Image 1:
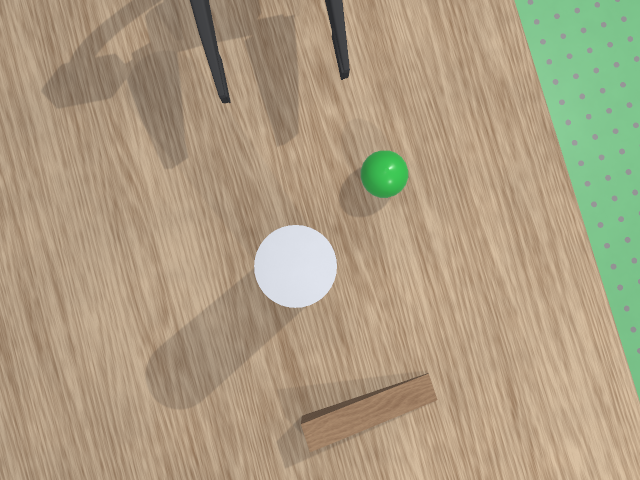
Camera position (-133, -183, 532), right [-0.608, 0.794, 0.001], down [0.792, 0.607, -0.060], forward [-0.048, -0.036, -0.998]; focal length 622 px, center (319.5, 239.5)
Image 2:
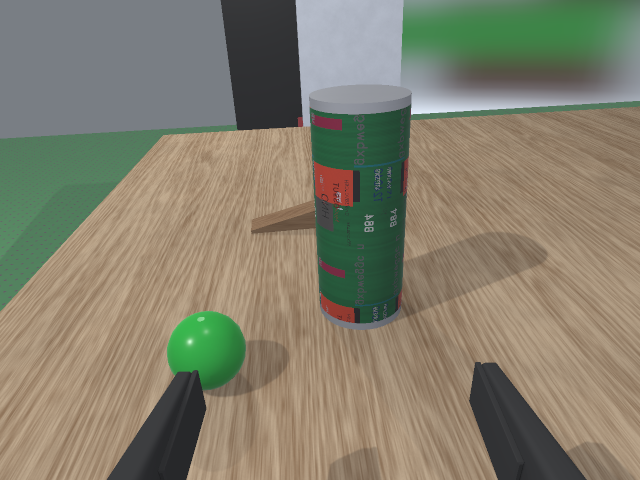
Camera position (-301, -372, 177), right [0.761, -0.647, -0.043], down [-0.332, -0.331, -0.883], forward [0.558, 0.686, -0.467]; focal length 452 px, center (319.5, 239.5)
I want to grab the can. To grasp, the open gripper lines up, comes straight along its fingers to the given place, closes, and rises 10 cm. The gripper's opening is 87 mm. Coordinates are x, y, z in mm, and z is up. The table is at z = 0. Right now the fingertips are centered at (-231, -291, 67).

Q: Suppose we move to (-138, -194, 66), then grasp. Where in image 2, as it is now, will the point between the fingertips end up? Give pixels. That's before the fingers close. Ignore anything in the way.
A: (342, 214)

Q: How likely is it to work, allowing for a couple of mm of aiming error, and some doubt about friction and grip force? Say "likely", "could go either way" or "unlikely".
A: likely
